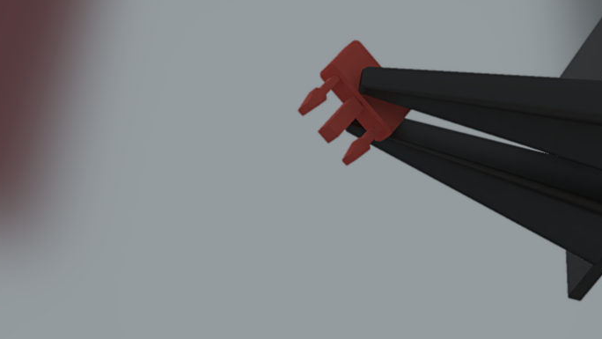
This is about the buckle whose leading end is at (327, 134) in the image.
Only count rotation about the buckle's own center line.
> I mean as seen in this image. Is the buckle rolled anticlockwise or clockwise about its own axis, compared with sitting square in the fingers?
Clockwise
